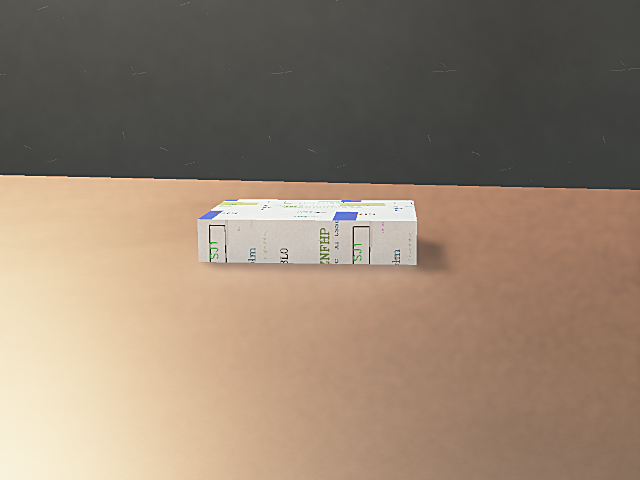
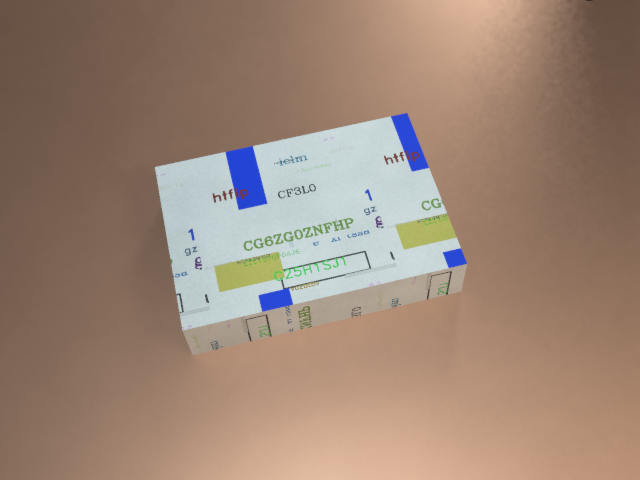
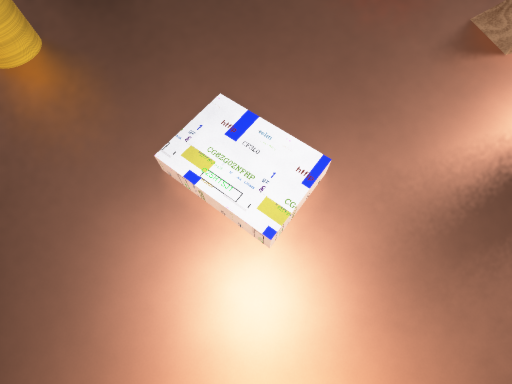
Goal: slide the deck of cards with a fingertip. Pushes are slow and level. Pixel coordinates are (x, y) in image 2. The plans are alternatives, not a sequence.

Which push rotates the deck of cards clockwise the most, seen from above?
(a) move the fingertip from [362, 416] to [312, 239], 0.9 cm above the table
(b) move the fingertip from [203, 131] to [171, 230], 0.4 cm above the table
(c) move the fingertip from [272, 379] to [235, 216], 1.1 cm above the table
(c)

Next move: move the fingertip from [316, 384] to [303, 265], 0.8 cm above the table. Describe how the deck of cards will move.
It slides along with almost no turn.

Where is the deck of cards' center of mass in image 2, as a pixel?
[305, 228]
